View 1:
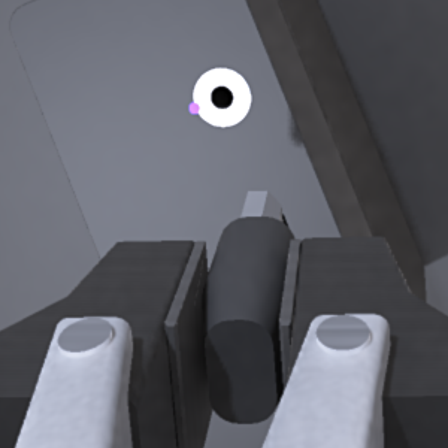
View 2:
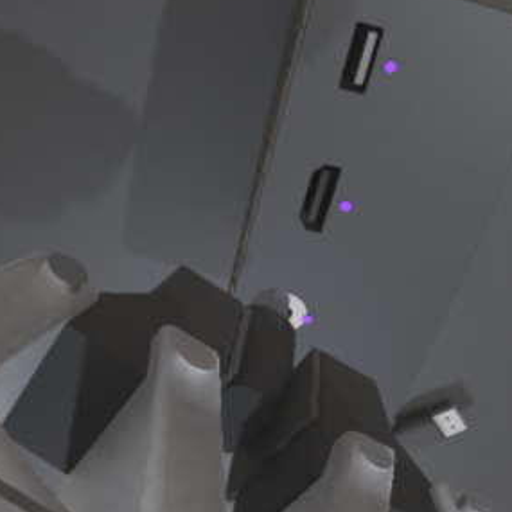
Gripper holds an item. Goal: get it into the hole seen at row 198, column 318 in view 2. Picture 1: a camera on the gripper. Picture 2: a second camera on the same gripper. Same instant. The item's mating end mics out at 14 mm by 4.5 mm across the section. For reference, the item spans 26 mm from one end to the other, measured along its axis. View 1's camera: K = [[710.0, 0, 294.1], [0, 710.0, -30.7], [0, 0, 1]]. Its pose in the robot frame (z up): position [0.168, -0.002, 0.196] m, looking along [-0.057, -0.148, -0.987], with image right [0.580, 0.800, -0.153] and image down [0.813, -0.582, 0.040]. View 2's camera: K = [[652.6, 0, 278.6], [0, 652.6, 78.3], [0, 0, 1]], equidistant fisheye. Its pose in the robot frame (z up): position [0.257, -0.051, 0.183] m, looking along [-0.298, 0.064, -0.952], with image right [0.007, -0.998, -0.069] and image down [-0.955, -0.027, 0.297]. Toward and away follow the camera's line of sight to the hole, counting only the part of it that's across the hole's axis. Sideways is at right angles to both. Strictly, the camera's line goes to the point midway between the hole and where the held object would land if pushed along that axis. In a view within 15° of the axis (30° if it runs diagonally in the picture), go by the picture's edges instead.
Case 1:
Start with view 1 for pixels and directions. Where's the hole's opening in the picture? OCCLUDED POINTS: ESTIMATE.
(281, 245)

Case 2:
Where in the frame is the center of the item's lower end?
(267, 237)

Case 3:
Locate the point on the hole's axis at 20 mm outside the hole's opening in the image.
(258, 302)

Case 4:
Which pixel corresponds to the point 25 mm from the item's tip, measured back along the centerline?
(242, 362)

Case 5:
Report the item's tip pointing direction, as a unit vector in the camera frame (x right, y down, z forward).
[0.07, -0.16, 0.99]

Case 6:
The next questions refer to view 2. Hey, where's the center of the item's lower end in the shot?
(253, 319)

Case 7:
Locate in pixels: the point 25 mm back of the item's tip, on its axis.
(233, 414)

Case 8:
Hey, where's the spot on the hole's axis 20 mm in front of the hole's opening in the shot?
(316, 256)

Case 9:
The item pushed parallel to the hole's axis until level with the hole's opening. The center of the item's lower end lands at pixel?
(267, 236)

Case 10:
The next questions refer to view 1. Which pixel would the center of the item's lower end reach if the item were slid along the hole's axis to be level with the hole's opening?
(296, 175)

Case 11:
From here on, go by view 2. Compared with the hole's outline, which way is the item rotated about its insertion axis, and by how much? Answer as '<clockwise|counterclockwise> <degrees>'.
clockwise 20

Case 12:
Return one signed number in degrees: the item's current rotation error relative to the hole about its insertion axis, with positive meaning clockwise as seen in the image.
20

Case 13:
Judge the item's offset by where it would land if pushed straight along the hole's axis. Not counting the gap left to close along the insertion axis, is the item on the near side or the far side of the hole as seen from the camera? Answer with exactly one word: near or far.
far

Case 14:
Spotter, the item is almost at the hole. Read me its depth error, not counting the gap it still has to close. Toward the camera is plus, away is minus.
-9.4 mm

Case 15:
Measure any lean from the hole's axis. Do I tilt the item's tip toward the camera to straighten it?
Yes.

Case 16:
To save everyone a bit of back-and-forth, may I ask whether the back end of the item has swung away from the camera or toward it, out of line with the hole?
Toward

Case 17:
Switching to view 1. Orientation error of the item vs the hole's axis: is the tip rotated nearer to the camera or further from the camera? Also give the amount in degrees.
Nearer, 4°
